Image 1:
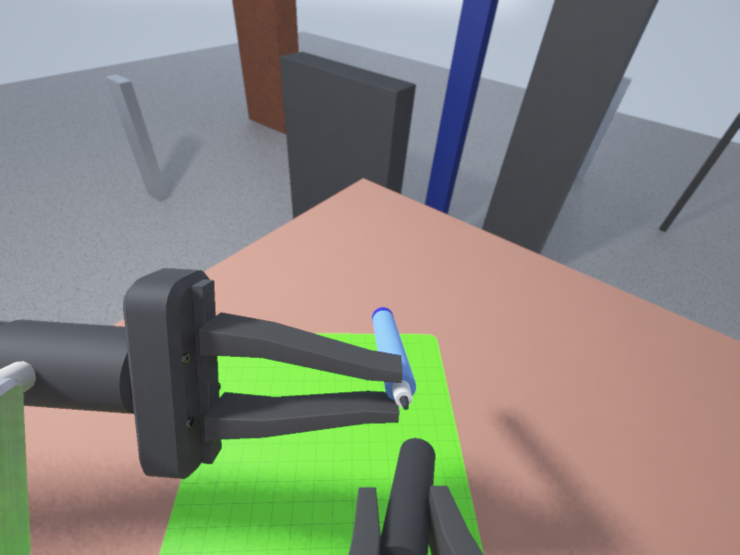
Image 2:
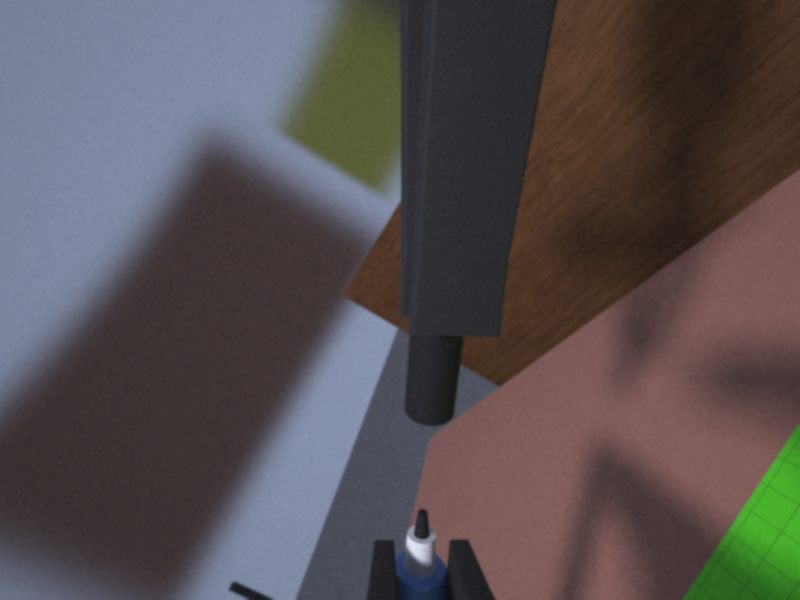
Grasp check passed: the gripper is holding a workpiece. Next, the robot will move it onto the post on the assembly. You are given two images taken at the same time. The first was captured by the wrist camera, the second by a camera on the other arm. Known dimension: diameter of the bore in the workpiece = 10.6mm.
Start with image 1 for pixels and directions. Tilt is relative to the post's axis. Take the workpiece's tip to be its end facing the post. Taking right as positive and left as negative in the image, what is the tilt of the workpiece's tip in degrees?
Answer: 15°
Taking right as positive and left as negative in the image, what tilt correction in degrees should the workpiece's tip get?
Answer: -15°
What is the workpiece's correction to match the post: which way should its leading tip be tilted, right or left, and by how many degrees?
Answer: Left, 15 degrees
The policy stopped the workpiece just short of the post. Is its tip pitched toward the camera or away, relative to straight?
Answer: Its tip is pitched away from the camera.
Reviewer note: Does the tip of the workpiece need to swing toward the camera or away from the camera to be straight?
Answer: The tip needs to swing 5° toward the camera.
